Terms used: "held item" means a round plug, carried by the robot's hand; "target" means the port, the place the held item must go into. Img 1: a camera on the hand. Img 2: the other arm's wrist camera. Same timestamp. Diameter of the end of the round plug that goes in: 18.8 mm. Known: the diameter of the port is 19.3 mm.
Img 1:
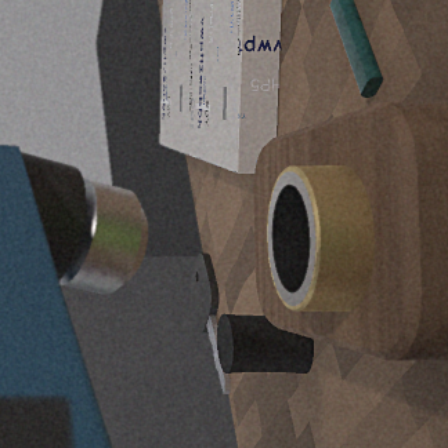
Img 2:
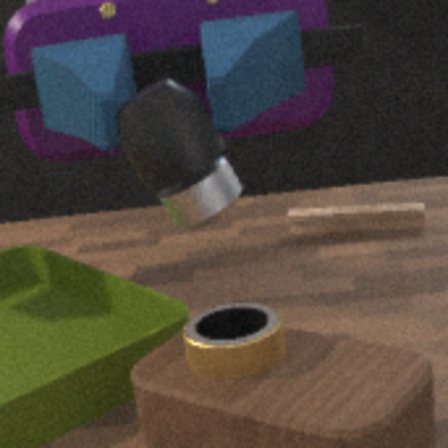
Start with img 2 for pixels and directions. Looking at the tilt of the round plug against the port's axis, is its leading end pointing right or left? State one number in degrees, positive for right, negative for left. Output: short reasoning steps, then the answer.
Leading end at [214, 214]
30 mm back along its center line: [153, 110]
If it were straight, that would be at [197, 95]
The difference has a component of 45.7 px left
At about 4.19 px/mm, that's 45.7 / 4.19 = 10.9 mm
Its rear end leans asin(10.9 / 30) = 21° that way, so its leading end points right
=> 21
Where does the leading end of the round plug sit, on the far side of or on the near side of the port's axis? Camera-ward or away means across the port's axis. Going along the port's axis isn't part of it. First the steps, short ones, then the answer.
Img 2: leading end at [214, 214], port at [231, 323]
Img 1: leading end at [129, 245], port at [290, 238]
Let g be the gap along the axis, d the offset away from img 2's camera, and s the offset to the right in img 2
s ≈ -0.3 mm
In img 2 it looks 26.9 mm out along the axis: 0.91 g + 0.42 d = 26.9
In img 1 it looks 1.1 mm across the axis (down is positive): 0.76 d + 0.64 s = 1.1
Solving: g = 28.8 mm, d = 1.7 mm
=> far side
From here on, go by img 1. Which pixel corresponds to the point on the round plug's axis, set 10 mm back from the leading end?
[77, 232]
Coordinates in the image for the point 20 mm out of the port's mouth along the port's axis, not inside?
[177, 238]
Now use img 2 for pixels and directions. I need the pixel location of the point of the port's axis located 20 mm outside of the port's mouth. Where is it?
[220, 250]
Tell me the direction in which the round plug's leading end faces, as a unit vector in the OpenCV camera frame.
[0.45, 0.82, 0.35]
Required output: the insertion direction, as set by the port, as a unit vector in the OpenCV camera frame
[0.10, 0.94, 0.34]
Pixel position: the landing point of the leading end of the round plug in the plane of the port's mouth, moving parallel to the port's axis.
[230, 320]
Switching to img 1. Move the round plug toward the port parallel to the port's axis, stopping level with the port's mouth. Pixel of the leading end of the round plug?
[293, 244]
